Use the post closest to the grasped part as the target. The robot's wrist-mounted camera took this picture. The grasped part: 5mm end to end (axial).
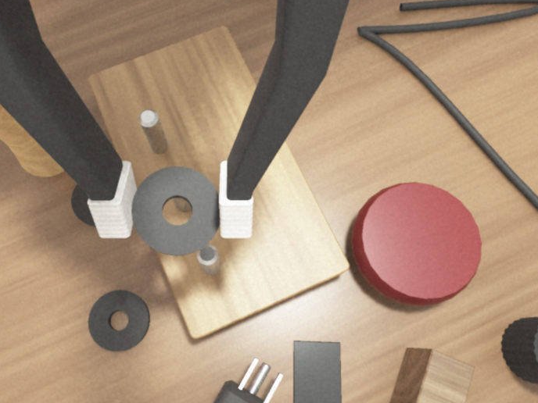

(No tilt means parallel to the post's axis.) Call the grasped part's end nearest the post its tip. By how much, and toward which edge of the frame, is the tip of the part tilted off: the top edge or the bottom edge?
8° toward the top edge
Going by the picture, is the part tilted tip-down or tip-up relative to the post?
tip-up
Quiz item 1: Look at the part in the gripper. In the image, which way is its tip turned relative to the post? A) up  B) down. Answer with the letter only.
A
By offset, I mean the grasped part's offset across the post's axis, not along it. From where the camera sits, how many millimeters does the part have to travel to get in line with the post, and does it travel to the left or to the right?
8 mm, to the right
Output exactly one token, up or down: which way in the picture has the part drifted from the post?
up
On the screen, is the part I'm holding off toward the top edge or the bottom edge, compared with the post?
top
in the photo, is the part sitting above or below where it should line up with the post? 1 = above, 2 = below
1
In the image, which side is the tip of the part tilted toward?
Left
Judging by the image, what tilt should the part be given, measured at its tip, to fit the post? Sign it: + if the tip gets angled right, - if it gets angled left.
8°
